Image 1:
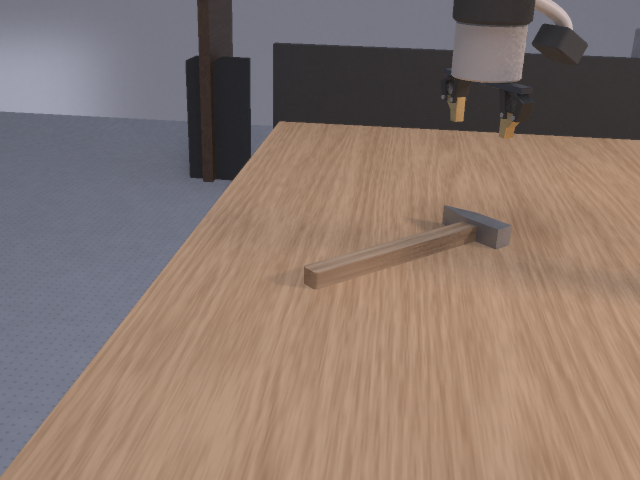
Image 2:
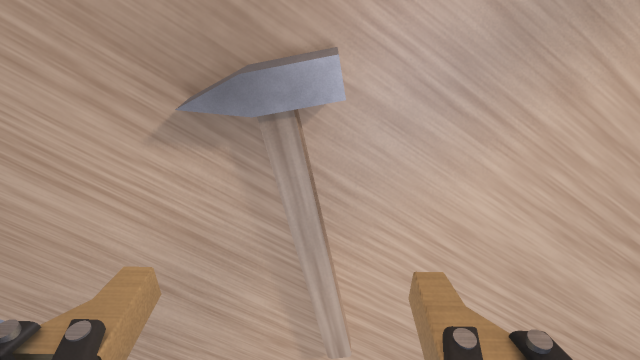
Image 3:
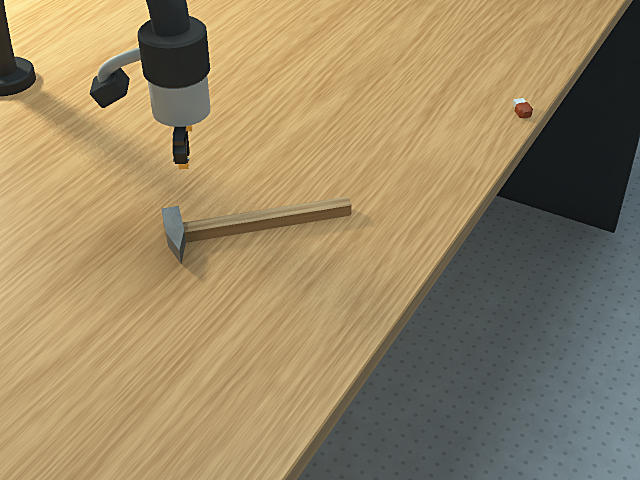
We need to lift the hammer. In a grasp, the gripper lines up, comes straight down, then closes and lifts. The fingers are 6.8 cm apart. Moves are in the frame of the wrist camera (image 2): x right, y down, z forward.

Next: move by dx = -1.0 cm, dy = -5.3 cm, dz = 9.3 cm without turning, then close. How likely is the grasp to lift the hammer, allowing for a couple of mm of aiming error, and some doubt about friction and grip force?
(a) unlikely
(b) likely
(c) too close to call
c
